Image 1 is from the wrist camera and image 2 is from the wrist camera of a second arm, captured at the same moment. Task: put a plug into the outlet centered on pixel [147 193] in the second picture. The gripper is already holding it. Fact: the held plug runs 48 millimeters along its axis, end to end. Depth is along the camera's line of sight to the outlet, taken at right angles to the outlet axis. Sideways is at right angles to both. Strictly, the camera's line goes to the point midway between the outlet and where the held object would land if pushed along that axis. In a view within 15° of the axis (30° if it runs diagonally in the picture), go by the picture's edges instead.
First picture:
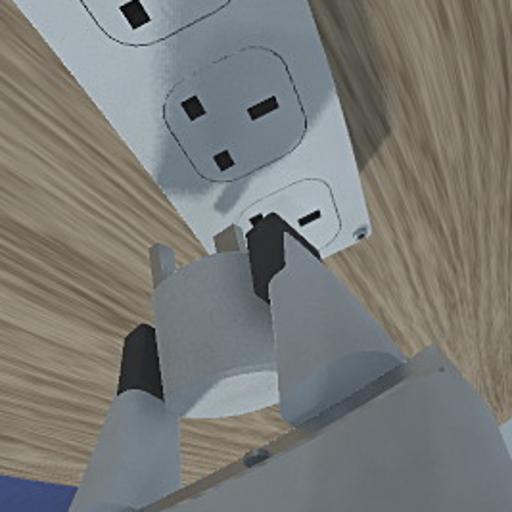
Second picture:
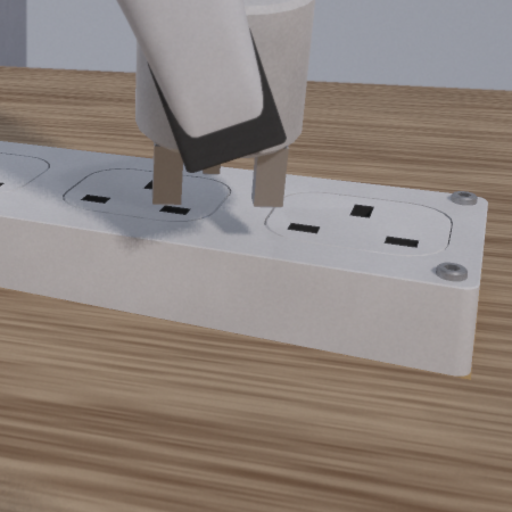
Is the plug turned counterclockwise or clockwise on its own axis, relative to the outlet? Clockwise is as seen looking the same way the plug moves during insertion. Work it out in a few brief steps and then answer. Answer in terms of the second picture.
Across its tip, its midline runs from (151, 181) to (275, 184)
Matched to the outlet, that would run from (154, 171) to (274, 194)
So it's rolled about 21° counterclockwise
Final answer: Counterclockwise
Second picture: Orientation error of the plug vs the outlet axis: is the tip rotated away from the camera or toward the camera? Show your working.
Tip at (212, 182)
10 mm back along its center line: (215, 144)
If it were straight, that would be at (213, 141)
The difference has a component of 2.0 px toward the camera
At about 1.27 px/mm, that's 2.0 / 1.27 = 1.6 mm
Its tail end leans asin(1.6 / 10) = 9° that way, so its tip points away from the camera
Final answer: Away
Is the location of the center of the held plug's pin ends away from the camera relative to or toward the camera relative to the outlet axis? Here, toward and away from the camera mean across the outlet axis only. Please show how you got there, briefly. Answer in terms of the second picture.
The second picture: tip at (212, 182), outlet at (147, 193)
The first picture: tip at (208, 243), outlet at (239, 120)
Let g be the gap along the axis, d the offset away from the second picture's camera, and s the offset to the right in the second picture
s ≈ 16.1 mm
In the second picture it looks 2.6 mm out along the axis: 0.94 g + 0.34 d - 0.01 s = 2.6
In the first picture it looks -26.4 mm across the axis (right is positive): 0.97 d + 0.25 s = -26.4
Solving: g = 14.3 mm, d = -31.4 mm
Final answer: Toward
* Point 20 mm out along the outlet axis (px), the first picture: (264, 163)
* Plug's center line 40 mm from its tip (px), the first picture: (233, 367)
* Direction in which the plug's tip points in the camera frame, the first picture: [-0.13, -0.87, 0.48]
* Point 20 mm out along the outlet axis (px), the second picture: (147, 121)
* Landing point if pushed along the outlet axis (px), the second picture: (211, 239)
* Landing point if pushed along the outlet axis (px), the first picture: (196, 211)
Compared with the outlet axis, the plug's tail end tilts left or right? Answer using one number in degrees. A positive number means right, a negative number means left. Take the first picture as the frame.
-8
